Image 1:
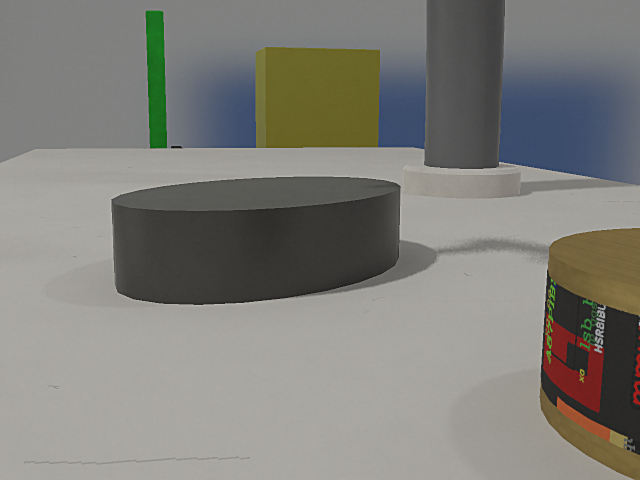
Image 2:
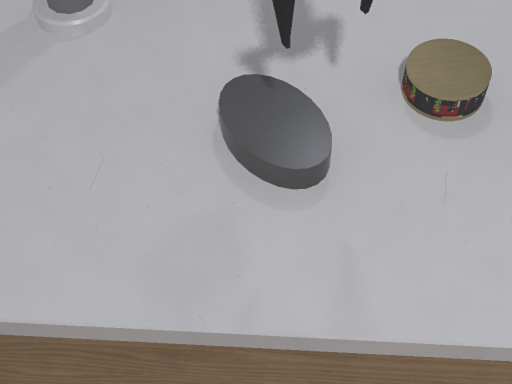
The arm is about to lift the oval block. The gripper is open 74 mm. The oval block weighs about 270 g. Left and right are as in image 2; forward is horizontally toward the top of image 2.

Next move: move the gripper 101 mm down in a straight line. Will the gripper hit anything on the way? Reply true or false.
false
